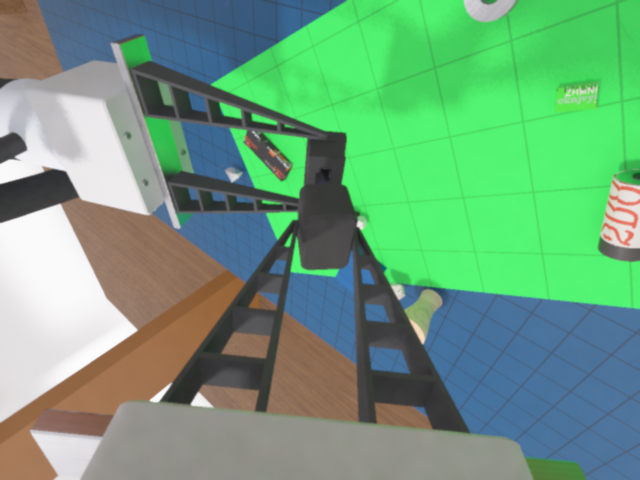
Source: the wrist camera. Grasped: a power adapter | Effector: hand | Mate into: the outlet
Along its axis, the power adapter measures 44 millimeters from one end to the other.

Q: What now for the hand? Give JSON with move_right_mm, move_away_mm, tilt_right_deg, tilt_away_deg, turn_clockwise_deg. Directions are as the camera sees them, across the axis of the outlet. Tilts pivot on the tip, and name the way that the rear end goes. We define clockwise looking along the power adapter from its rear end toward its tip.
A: {"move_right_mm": 3.8, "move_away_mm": 0.5, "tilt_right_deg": -8, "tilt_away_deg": -1, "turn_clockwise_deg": 0}
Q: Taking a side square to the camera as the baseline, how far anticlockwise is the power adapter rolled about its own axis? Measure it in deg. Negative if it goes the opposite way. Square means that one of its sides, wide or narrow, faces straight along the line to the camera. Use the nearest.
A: -15
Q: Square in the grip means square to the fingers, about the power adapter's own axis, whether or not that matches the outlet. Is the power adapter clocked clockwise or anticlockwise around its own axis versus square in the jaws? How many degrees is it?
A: 0°
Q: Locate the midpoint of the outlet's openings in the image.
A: (323, 191)
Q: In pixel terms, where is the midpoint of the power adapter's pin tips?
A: (316, 192)
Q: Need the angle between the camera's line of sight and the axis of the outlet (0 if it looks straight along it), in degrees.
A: 36°
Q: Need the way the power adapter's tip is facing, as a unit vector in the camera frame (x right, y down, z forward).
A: [-0.14, -0.70, 0.70]
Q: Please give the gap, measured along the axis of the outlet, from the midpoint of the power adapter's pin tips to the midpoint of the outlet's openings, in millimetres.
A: 2.1 mm
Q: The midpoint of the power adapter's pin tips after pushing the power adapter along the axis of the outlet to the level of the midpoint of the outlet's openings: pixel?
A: (316, 190)
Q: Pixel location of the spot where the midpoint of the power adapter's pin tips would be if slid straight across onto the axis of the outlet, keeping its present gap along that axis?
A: (323, 193)
